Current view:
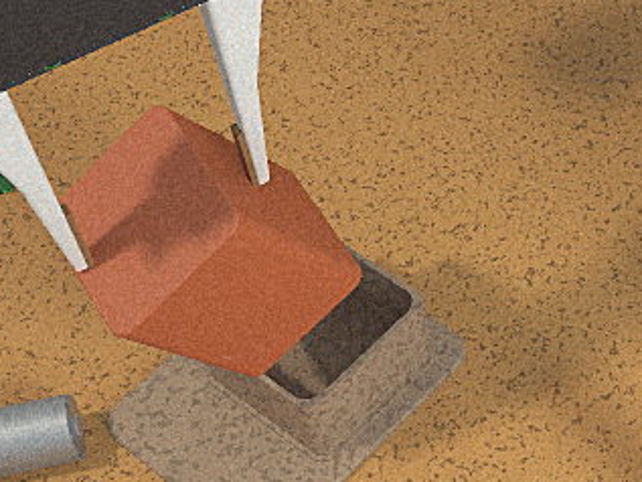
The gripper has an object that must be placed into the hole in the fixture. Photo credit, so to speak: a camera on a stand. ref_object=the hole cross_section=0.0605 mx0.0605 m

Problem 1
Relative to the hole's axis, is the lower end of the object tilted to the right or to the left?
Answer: Right
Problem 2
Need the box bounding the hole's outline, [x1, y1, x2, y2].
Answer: [194, 224, 420, 406]
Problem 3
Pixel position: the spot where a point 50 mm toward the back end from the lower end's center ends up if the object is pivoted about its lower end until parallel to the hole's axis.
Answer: (241, 182)
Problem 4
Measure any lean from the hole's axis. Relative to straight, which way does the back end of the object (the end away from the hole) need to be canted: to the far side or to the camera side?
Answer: Far side
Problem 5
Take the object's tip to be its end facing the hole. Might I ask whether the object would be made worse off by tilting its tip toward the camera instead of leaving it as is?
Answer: No
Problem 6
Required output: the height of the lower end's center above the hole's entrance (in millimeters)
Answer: 30.1 mm
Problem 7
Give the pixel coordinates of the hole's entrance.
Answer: (307, 311)
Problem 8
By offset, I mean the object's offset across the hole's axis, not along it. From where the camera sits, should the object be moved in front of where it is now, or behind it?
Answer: behind
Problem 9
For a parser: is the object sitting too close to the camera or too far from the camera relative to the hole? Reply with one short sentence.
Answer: It is too close to the camera.
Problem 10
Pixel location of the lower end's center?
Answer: (271, 273)
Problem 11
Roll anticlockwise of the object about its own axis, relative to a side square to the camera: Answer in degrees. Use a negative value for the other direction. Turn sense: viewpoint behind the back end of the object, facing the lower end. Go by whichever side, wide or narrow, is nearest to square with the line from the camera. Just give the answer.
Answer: -28.5
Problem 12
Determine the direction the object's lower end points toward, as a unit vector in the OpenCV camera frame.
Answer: [0.41, 0.19, 0.90]
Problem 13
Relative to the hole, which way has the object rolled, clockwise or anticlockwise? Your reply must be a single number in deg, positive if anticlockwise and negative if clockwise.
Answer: -18.6
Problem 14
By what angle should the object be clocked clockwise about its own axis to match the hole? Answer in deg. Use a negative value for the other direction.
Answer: -18.6
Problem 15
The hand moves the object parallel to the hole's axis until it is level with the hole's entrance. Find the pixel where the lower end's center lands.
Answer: (286, 322)
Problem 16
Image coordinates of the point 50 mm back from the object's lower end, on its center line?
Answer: (187, 239)
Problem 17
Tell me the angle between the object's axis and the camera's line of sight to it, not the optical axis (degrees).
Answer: 36.4°
